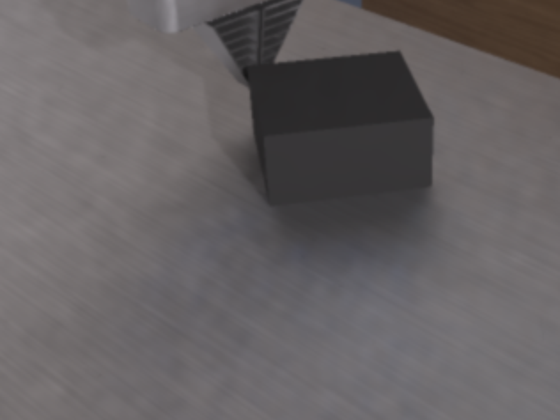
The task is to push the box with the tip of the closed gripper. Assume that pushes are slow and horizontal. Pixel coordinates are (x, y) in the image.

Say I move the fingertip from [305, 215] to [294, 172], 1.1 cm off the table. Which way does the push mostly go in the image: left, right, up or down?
up

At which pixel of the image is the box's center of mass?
[337, 124]

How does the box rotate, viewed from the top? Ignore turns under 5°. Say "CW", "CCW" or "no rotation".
CW
